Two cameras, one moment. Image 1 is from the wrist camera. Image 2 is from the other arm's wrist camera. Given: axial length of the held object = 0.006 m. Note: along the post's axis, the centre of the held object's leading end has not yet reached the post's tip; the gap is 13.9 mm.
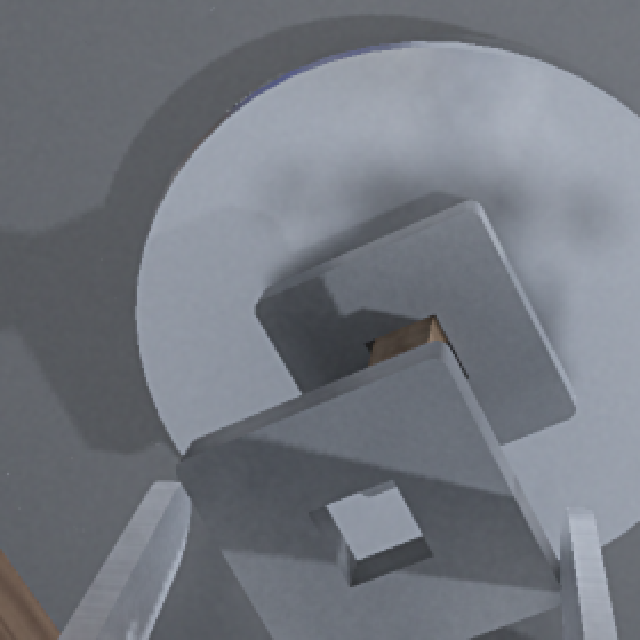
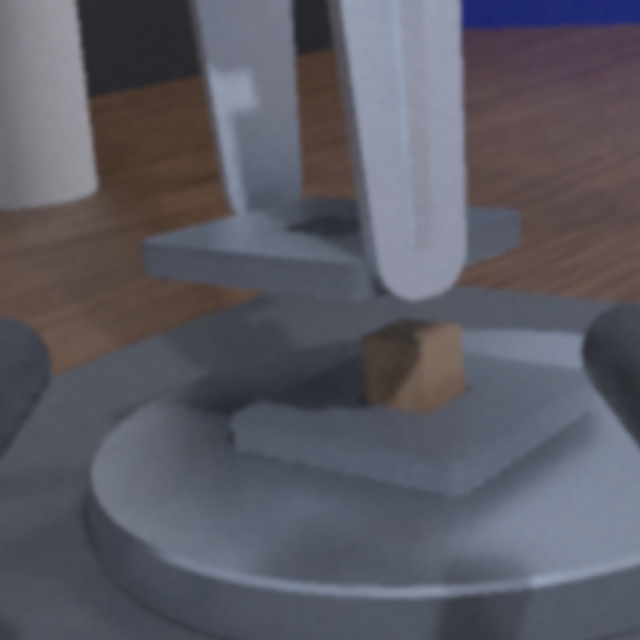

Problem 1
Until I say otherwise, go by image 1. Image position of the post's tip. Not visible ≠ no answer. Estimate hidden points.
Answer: (410, 396)
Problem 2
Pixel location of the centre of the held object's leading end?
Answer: (377, 508)
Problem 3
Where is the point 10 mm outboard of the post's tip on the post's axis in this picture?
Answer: (404, 433)
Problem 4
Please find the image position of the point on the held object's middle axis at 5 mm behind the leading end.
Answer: (371, 530)
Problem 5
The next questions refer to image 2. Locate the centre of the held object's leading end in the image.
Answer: (334, 260)
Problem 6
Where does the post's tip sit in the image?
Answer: (411, 331)
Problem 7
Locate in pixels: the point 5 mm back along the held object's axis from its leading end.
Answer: (332, 230)
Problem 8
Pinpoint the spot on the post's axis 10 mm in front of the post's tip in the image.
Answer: (406, 274)
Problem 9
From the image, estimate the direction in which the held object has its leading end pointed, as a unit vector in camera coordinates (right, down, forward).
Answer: [0.06, 0.98, 0.18]
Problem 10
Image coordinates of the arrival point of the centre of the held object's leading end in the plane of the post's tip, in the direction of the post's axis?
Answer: (341, 339)
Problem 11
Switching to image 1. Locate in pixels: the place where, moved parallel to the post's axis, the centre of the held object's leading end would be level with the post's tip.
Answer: (388, 452)
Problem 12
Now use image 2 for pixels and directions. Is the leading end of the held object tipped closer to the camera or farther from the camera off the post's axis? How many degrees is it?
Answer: 2° closer
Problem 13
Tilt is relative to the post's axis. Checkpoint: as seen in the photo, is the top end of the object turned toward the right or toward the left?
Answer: right
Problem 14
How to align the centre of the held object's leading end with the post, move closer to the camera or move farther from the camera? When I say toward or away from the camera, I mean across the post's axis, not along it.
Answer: Farther
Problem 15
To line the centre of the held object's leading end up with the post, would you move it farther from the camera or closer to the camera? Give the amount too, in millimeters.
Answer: 1 mm farther
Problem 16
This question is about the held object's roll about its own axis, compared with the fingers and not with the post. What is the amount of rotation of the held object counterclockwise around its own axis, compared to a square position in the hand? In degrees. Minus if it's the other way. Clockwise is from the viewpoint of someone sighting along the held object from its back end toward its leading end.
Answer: 29
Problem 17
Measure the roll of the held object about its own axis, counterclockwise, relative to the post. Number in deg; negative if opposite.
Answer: 0
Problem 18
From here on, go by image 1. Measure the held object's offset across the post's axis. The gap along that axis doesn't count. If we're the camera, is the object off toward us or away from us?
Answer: away from us
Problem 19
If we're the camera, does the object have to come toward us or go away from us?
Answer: toward us
